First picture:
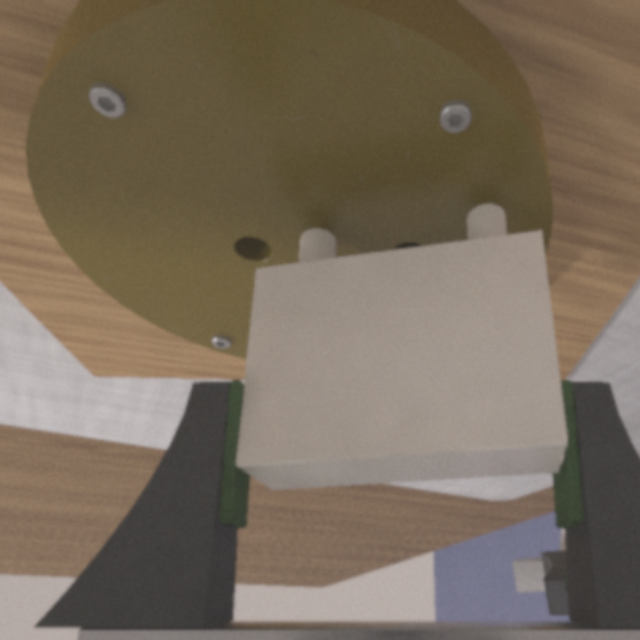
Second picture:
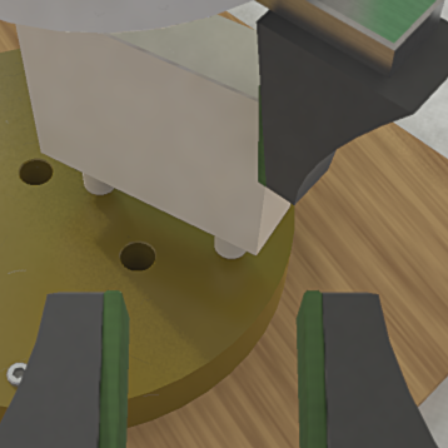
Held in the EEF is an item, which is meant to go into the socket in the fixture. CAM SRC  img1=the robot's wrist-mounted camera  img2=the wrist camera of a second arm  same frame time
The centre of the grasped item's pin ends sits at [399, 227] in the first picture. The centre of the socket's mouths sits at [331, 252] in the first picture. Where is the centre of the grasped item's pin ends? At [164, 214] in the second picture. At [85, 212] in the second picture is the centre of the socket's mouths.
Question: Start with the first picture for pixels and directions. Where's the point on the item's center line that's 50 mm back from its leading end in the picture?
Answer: [401, 446]
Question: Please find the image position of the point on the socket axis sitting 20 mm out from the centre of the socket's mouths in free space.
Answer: [328, 326]
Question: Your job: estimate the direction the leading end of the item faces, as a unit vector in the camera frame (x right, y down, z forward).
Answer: [-0.01, -0.93, 0.36]
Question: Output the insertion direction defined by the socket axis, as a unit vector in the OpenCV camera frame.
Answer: [-0.01, -0.93, 0.36]
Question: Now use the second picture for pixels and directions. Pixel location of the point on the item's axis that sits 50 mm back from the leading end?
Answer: [160, 42]
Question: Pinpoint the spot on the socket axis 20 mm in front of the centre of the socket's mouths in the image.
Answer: [76, 154]
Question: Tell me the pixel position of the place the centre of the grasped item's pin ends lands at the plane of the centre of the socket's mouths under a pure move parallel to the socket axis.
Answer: [164, 221]
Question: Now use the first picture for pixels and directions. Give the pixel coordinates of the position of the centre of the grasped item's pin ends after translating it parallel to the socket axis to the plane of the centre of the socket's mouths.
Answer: [399, 218]
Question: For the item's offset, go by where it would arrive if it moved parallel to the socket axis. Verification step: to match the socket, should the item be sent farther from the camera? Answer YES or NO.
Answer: YES
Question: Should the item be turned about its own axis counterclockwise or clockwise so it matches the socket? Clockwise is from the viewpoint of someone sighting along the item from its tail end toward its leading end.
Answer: clockwise
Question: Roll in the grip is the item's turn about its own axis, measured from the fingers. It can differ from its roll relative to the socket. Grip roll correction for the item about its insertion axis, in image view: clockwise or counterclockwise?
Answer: clockwise
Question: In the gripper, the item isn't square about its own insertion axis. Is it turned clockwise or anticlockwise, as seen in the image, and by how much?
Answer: anticlockwise, 11°
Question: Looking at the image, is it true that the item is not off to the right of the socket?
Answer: No
